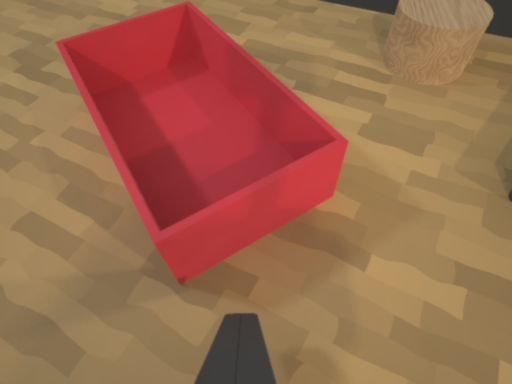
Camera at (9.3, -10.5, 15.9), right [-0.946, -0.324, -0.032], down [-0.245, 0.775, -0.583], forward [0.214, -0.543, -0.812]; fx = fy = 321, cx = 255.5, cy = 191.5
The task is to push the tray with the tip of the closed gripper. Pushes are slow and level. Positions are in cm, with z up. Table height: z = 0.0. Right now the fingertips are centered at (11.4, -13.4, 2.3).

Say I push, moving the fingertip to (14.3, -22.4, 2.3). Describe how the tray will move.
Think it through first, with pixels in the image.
The push goes from (241, 319) to (248, 148).
In the image, it goes mostly up.
The center of mass is at (187, 122). Projected to the push's height, it's at (185, 114).
The push's line passes right of the center of mass.
Pushing up, right of the center of mass, turns it counterclockwise.
Answer: It slides, and turns counterclockwise by about 10° (seen from above).

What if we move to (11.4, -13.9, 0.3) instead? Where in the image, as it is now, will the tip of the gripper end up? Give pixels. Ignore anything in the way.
(248, 320)

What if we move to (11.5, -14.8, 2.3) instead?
(250, 285)

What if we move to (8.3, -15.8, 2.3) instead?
(328, 286)
